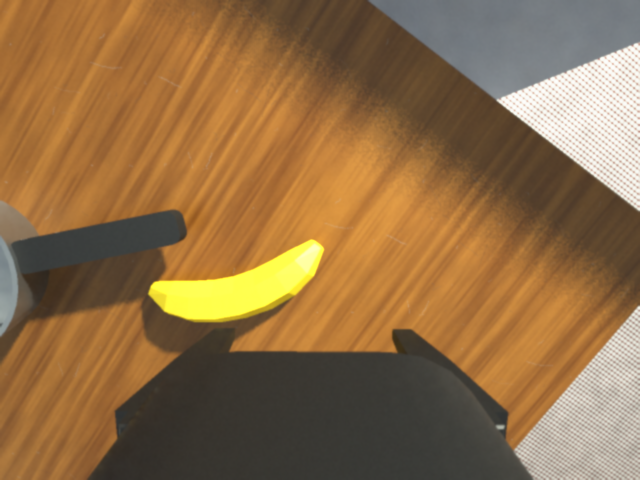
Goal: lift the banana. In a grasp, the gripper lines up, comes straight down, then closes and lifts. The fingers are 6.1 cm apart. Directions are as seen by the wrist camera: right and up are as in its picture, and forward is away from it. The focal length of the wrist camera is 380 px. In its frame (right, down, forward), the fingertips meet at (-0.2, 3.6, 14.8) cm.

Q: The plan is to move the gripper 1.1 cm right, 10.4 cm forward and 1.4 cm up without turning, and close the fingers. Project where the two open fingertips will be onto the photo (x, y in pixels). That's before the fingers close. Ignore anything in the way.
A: (286, 272) and (378, 273)

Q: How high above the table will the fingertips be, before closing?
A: 3.2 cm

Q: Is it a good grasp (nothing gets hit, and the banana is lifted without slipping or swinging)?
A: No.

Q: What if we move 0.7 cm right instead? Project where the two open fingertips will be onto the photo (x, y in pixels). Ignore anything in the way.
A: (253, 332) and (410, 333)

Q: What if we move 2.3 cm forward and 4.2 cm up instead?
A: (246, 227) and (382, 228)
